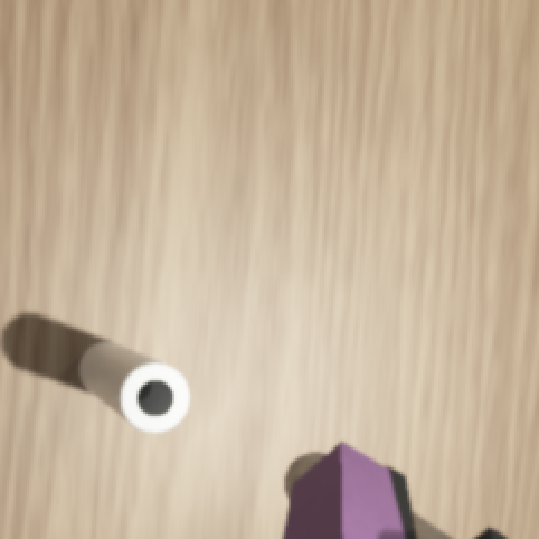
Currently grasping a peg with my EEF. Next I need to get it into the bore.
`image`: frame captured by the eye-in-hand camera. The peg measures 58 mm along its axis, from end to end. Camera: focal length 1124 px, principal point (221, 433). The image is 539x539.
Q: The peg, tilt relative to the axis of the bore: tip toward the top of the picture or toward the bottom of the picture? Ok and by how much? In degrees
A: Hard to tell from this view: somewhere between 15.0° up and 48.0° down. A closer look or another angle would help.

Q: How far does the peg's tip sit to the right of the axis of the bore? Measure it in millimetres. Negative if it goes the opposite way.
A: +0.4

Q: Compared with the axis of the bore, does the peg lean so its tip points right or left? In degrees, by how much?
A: Unclear from this view: probably between 42.0° left and 20.0° right. A closer look or another angle would help.

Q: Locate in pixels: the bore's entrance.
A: (155, 398)

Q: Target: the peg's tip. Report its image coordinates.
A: (314, 482)

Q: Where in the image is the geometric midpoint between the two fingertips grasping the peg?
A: (423, 517)

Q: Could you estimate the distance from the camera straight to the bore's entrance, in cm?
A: 20.2 cm

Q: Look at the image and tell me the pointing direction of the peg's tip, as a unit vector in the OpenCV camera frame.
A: [-0.13, -0.13, 0.98]

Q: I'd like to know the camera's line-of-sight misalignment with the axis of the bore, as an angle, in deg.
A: 13.0°

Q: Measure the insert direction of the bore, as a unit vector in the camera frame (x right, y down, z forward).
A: [-0.25, -0.14, 0.96]

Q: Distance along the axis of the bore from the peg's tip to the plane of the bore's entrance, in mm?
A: Unclear from nearly end-on: roughly 72 to 93 mm. A side view would settle it.

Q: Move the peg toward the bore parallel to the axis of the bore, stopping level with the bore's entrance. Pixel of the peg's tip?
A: (157, 394)
